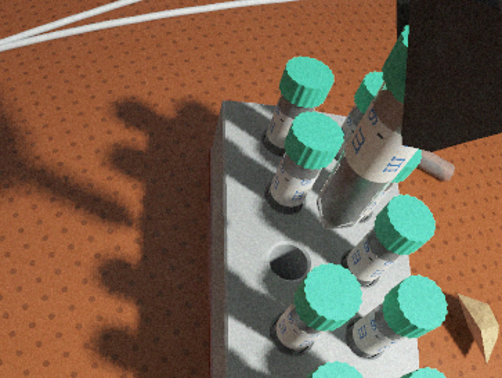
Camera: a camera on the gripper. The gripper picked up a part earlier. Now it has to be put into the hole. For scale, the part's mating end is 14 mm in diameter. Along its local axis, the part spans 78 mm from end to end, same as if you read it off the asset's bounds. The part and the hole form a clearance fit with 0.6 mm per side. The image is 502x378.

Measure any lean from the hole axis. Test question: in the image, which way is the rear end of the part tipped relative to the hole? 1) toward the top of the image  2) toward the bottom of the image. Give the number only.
2
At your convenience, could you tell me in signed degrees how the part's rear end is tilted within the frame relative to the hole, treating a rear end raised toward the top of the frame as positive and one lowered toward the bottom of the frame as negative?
-2°
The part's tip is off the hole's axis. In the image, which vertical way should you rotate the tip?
Down
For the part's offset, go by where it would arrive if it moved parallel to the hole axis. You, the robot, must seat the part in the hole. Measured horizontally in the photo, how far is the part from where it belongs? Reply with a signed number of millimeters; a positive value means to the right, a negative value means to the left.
+2.5 mm
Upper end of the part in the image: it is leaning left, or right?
left
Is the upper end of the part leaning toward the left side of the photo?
Yes
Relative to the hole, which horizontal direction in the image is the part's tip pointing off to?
Right
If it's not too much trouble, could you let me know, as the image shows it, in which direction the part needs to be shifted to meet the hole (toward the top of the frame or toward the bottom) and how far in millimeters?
Toward the top of the frame, 3.2 mm
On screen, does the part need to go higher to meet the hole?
Yes
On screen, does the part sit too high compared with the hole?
No
